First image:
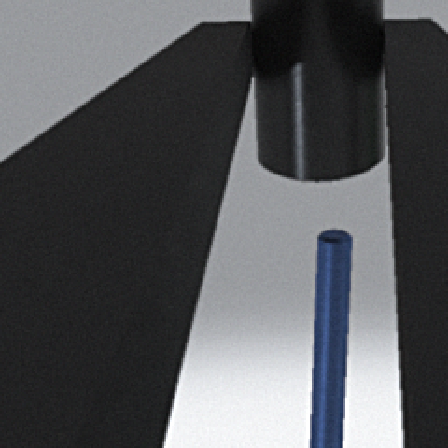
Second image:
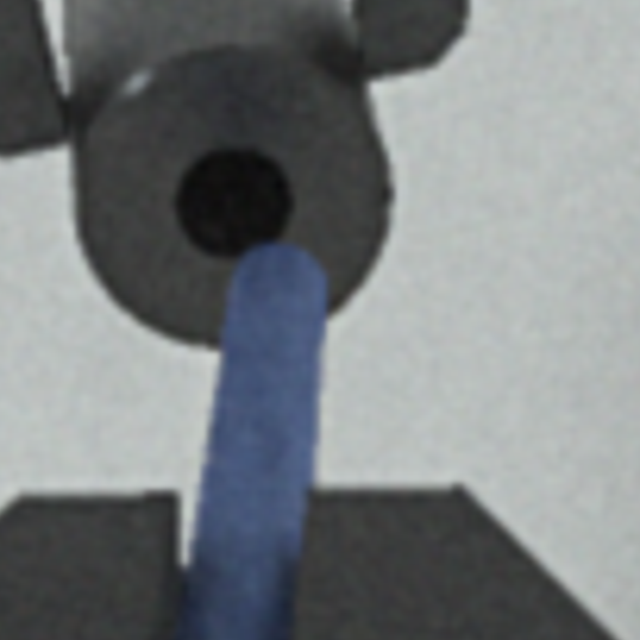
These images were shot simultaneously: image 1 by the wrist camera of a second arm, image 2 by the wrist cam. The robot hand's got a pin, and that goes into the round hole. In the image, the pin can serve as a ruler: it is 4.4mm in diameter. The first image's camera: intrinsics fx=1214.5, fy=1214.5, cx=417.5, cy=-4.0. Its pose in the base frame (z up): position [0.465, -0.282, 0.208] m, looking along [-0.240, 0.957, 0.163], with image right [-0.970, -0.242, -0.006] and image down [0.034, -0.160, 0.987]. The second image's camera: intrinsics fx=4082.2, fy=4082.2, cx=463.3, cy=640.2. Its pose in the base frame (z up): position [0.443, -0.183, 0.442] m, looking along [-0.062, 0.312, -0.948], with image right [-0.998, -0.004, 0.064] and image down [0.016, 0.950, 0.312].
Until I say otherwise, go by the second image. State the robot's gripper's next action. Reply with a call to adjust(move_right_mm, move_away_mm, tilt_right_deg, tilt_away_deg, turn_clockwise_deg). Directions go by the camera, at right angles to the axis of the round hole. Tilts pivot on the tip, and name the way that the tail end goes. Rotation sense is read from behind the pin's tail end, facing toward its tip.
adjust(-1.4, -0.6, 4, 8, 0)
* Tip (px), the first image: (335, 233)
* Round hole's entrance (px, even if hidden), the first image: (321, 156)
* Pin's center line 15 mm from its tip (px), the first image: (330, 348)
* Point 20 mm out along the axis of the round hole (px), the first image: (325, 303)
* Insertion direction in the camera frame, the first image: [0.00, -0.96, -0.29]
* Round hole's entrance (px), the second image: (233, 203)
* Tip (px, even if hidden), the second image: (279, 288)
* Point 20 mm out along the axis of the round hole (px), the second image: (257, 355)
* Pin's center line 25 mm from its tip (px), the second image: (263, 431)
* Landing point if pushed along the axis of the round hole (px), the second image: (265, 210)
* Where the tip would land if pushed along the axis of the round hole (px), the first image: (333, 153)
